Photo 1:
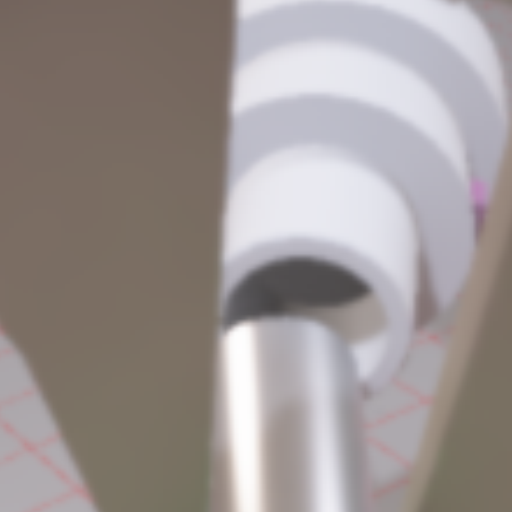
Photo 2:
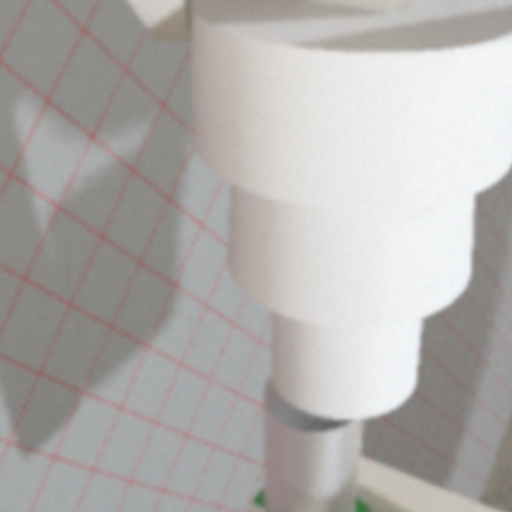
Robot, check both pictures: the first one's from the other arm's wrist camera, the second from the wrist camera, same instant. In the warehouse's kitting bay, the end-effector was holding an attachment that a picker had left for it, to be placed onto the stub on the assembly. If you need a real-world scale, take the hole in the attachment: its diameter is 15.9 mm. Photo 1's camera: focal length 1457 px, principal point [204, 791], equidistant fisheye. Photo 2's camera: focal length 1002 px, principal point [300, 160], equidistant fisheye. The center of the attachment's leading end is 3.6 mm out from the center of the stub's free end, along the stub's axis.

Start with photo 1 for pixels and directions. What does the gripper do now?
Tilt the attachment's back end 7.6 degrees to the left and 5.6 degrees nearer to the camera, pivoting on its leading end. Move the attachment 2.5 mm to the left and 3.1 mm further from the camera. Then guide it straight on.
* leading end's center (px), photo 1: [305, 327]
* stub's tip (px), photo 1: [281, 378]
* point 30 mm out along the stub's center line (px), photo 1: [271, 205]
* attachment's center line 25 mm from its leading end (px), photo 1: [325, 205]
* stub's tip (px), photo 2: [314, 394]
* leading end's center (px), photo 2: [343, 375]
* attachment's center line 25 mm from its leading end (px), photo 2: [350, 220]
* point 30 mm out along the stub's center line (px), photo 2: [321, 230]
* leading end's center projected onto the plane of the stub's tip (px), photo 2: [342, 392]
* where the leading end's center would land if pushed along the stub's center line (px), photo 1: [307, 351]
